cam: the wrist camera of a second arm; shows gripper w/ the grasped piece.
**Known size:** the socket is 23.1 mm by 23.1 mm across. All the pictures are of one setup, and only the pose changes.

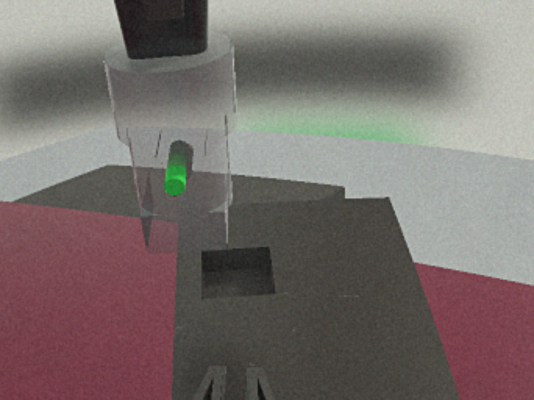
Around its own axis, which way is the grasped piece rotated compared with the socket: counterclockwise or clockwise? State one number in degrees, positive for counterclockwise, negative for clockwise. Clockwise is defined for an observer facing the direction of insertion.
-2
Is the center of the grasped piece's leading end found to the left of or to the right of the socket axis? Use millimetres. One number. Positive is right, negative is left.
-12.7
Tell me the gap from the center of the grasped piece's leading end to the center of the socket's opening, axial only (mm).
29.6

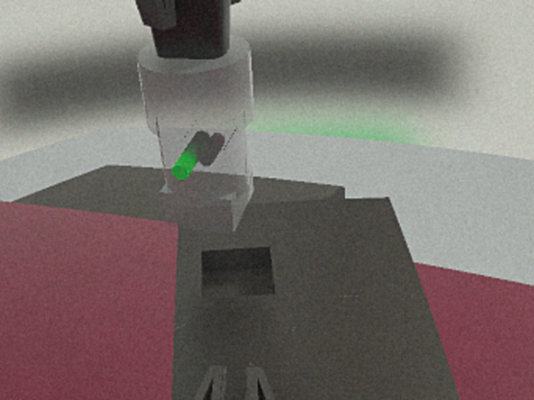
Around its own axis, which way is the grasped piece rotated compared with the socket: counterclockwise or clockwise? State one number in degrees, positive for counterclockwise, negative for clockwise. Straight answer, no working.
-19
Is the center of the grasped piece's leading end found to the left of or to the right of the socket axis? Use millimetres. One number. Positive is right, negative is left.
-6.5
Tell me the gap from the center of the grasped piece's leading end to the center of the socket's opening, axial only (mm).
21.5

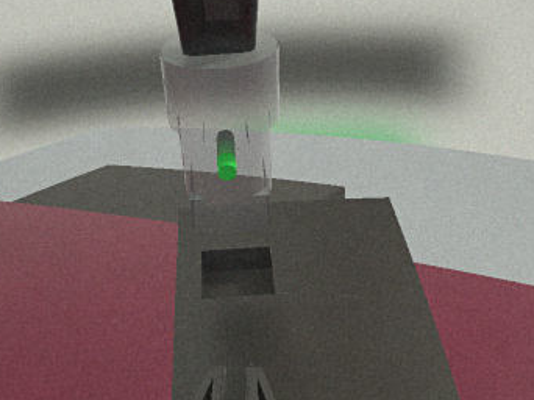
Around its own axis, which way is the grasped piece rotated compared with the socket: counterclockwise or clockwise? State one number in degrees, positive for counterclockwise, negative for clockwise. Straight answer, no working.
0
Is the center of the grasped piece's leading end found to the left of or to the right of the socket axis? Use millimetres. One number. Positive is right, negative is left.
-0.6
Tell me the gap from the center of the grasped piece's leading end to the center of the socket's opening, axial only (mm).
24.1

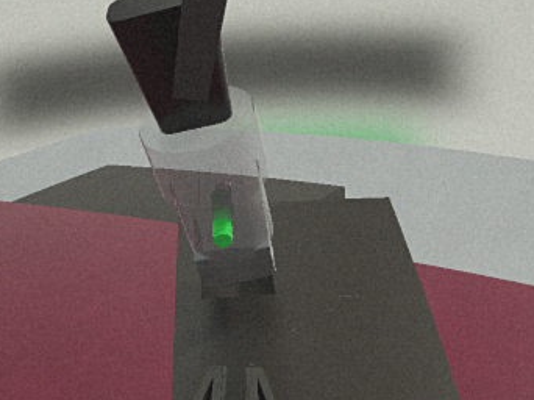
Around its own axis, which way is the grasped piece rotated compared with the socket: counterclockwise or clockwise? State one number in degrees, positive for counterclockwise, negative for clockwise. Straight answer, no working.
1
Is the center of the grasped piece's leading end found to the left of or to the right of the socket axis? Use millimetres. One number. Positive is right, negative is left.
0.8
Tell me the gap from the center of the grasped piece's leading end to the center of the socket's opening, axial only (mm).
10.7

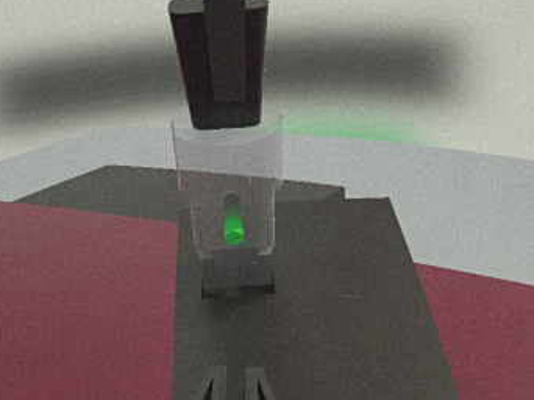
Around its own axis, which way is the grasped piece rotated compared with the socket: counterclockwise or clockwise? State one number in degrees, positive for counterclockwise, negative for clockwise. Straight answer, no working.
0
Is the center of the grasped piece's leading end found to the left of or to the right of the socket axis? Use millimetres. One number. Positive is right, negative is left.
0.0
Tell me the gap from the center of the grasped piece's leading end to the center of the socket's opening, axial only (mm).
2.9

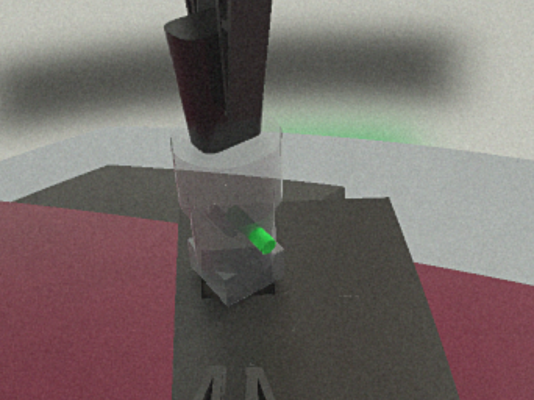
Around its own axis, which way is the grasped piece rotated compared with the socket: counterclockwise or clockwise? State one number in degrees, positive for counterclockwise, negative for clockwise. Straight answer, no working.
31
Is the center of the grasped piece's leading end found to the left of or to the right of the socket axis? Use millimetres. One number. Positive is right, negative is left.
0.1
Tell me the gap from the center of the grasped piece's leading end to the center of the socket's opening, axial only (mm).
1.1

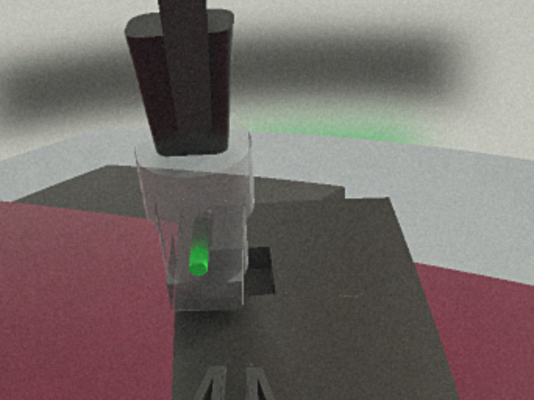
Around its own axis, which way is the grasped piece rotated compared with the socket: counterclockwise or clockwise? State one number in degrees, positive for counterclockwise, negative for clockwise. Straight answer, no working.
-3
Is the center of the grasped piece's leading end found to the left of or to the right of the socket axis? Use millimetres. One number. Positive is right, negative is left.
-9.1
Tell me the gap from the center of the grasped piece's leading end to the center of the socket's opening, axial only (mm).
3.4

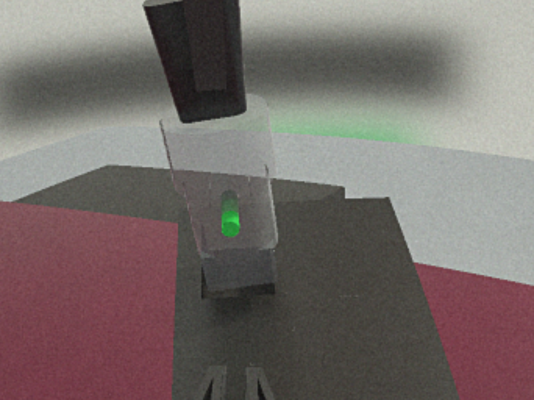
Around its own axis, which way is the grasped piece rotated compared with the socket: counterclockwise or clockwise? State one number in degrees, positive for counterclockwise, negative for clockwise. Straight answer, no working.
0
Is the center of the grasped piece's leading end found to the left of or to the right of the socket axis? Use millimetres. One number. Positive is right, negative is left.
1.9
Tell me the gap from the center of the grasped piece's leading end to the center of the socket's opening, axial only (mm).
4.6
